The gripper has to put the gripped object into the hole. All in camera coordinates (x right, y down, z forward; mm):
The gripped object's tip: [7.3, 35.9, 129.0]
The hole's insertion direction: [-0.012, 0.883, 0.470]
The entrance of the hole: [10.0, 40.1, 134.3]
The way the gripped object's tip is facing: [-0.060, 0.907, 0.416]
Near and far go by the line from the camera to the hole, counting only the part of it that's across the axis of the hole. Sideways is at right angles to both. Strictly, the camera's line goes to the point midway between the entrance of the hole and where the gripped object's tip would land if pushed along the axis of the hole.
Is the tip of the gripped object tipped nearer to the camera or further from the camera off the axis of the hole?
Nearer
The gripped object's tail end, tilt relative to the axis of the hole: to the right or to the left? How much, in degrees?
Right, 2 degrees
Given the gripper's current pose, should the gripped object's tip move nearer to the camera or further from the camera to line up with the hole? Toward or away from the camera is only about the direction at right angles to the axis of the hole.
Further
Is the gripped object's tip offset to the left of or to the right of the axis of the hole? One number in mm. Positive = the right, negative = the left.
-2.5
